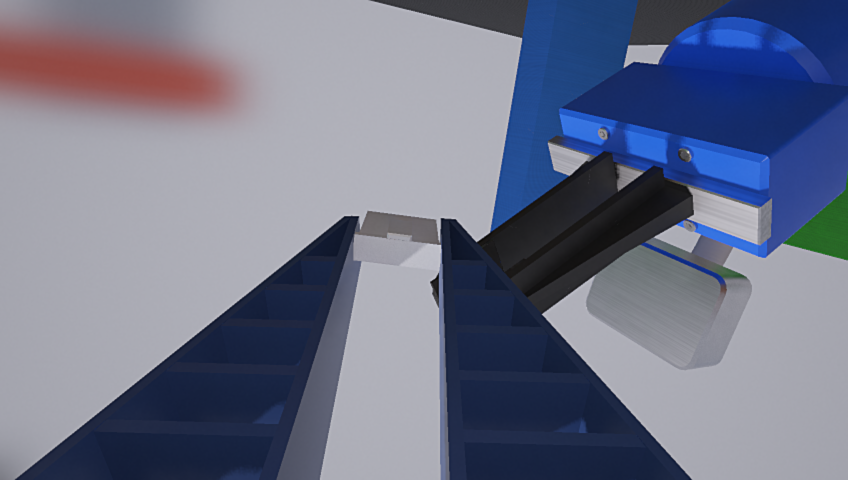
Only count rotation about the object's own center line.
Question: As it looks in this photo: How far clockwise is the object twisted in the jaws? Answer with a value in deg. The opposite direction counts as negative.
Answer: 6
